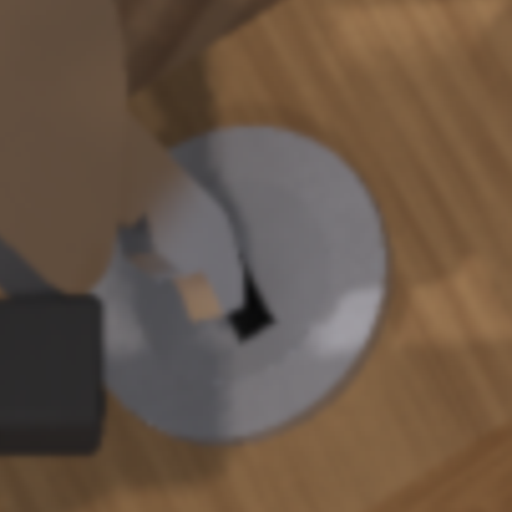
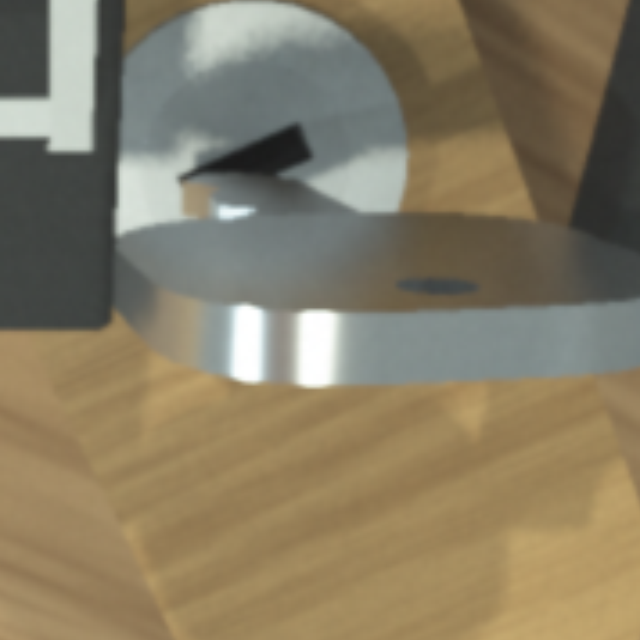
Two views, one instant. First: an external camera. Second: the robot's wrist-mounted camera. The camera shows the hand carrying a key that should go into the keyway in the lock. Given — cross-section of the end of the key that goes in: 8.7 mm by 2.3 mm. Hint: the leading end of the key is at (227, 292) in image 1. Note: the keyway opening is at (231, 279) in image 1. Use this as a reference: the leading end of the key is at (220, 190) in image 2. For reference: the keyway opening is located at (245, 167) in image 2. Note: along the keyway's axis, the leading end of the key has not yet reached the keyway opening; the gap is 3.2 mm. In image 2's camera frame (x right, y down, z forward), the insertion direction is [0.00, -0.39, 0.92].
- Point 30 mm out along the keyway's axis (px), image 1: (67, 144)
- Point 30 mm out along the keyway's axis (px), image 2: (301, 282)
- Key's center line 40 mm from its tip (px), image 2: (425, 314)

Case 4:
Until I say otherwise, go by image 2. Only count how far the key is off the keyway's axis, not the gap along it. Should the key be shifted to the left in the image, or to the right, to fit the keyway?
It should be shifted to the right.

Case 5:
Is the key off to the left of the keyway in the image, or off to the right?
It's off to the left.
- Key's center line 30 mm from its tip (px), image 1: (31, 94)

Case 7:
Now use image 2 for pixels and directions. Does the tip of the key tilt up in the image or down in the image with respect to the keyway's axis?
Down

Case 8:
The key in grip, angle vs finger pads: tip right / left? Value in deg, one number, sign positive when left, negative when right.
9.0

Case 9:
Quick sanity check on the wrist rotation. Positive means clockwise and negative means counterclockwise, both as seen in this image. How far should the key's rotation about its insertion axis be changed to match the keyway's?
-24.8°

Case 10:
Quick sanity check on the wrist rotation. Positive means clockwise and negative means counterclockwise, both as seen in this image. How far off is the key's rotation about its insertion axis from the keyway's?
24.8°
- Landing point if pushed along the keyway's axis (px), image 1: (243, 305)
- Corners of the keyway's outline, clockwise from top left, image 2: (175, 176), (299, 120), (314, 158), (192, 213)
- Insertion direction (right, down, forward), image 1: [0.26, 0.41, 0.87]

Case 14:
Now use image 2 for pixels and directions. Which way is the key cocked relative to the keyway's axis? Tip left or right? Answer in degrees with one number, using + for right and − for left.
-9.0

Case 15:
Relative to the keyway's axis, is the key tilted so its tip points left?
Yes

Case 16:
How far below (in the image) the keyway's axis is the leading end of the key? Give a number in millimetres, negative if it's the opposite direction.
1

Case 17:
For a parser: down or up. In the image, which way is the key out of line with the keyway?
down
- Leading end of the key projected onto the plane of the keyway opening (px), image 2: (215, 180)
